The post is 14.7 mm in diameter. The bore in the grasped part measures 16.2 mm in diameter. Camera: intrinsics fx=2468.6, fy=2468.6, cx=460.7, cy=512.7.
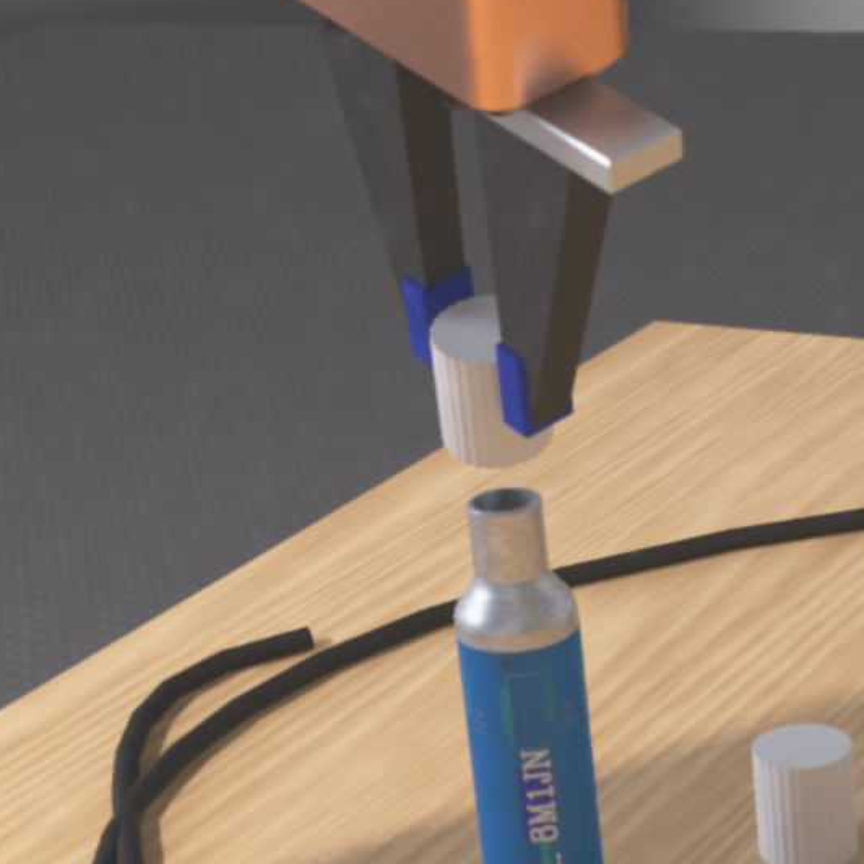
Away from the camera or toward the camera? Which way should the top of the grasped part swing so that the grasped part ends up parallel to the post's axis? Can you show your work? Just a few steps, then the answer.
If it were straight, the grasped part would be seen about 71° from end-on
It's seen about 51° from end-on
Its top leans 71 - 51 = 20° toward the camera, so its bottom points away from the camera
Answer: away
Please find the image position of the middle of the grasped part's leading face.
(498, 433)
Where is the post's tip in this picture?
(503, 500)
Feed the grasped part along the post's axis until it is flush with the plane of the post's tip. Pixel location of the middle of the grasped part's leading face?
(505, 501)
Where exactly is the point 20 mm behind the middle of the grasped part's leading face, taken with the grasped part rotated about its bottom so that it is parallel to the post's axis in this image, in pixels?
(487, 332)
